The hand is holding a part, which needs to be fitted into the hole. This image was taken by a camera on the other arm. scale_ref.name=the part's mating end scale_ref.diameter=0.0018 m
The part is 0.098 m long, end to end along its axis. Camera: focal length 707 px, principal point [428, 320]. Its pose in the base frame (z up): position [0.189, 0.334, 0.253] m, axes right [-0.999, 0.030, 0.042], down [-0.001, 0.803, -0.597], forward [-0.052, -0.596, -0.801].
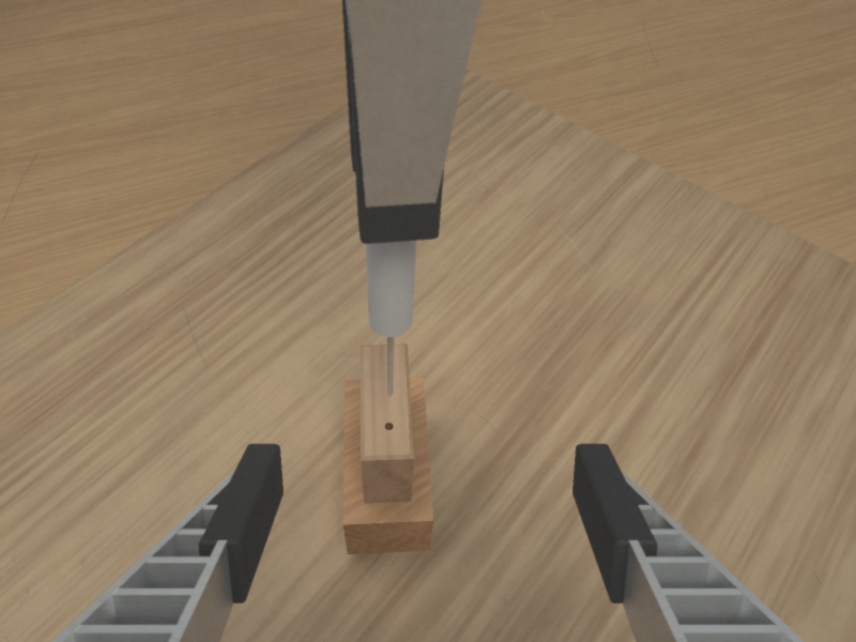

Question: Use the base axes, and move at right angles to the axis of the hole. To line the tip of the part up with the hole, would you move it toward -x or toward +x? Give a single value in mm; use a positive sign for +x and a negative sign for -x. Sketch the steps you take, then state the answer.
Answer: Move to the right ≈ -0.3 mm, along [-1.00, -0.01, 0.00]
Move away from the viewer ≈ 0.0 mm, along [0.01, -1.00, 0.00]
x: -0.3 × -1.0 + 0.0 × 0.01 = 0.3 mm
Answer: 0.3
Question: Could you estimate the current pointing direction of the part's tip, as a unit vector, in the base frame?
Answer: [0.00, -0.04, -1.00]
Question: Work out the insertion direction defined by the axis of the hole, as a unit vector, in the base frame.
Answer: [0.00, 0.00, -1.00]
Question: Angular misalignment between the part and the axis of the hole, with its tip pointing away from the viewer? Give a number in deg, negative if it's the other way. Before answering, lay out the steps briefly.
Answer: Tip at [390, 396]
50 mm back along its center line: [390, 290]
If it were straight, that would be at [389, 283]
The difference has a component of 7.1 px toward the viewer
At about 3.44 px/mm, that's 7.1 / 3.44 = 2.1 mm
Its upper end leans asin(2.1 / 50) = 2° that way, so its tip points away from the viewer
Answer: 2
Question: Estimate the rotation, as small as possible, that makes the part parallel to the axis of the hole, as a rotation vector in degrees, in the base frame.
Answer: [2, 0, 0]
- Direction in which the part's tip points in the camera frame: [-0.05, 0.56, 0.83]
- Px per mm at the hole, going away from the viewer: 2.9
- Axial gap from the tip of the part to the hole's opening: 17.6 mm
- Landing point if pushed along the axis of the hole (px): [390, 426]
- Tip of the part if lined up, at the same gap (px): [388, 396]
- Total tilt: 2°
